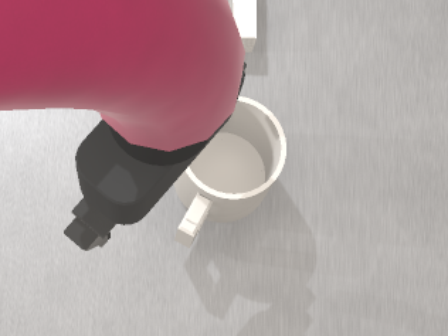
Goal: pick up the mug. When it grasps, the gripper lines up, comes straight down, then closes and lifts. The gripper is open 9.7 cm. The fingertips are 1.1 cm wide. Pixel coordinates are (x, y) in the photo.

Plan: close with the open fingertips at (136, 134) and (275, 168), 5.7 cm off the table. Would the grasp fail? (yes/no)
yes
